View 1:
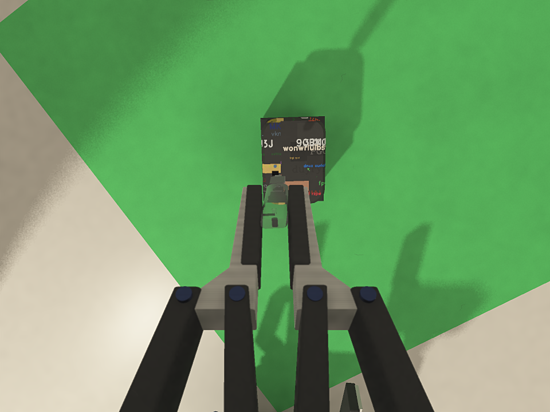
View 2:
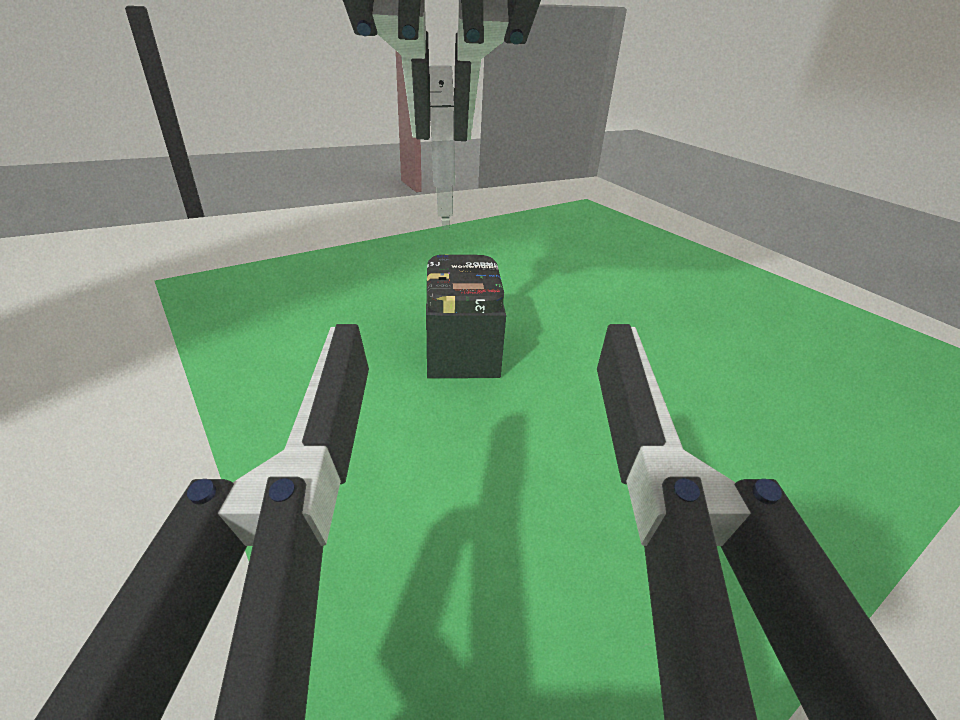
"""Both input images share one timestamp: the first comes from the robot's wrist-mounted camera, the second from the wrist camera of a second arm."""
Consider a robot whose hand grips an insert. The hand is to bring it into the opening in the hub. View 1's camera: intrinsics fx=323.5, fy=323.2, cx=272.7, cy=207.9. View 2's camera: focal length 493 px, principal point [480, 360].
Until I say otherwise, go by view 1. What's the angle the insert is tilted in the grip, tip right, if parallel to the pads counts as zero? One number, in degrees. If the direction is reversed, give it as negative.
+2
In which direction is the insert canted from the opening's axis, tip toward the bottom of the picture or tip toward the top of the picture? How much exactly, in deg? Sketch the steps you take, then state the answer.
Tip at [278, 177]
50 mm back along its center line: [275, 205]
If it were straight, that would be at [280, 199]
The difference has a component of 6.5 px toward the bottom of the picture
At about 2.44 px/mm, that's 6.5 / 2.44 = 2.7 mm
Its back end leans asin(2.7 / 50) = 3° that way, so its tip points toward the top of the picture
=> Up, 3°
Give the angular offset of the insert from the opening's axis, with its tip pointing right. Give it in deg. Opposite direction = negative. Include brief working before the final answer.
Tip at [278, 177]
50 mm back along its center line: [275, 205]
If it were straight, that would be at [280, 199]
The difference has a component of 4.7 px left
At about 2.52 px/mm, that's 4.7 / 2.52 = 1.9 mm
Its back end leans asin(1.9 / 50) = 2° that way, so its tip points right
=> +2
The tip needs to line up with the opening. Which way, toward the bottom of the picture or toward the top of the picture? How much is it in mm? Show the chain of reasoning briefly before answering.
Tip at [278, 177], opening at [275, 173]
Gap along the axis ≈ 26.0 mm
Pushed straight in, it lands at [277, 169]
Its miss has a component of 3.3 px toward the top of the picture
Scale that way ≈ 1.6 px/mm
Offset = 3.3 / 1.6 = 2.1 mm
=> Down, 2.1 mm
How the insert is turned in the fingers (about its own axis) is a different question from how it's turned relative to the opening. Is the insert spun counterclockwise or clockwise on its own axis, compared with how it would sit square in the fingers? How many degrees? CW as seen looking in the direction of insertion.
Unclear from this view: somewhere between 31° clockwise and 9° counterclockwise. A closer look or another angle would help.
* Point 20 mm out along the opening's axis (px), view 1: [275, 179]
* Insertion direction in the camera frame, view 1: [0.00, -0.27, 0.96]
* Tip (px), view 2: [445, 228]
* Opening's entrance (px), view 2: [442, 278]
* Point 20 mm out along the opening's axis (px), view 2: [442, 241]
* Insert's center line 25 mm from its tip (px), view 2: [444, 177]
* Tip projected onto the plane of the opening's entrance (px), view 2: [445, 276]
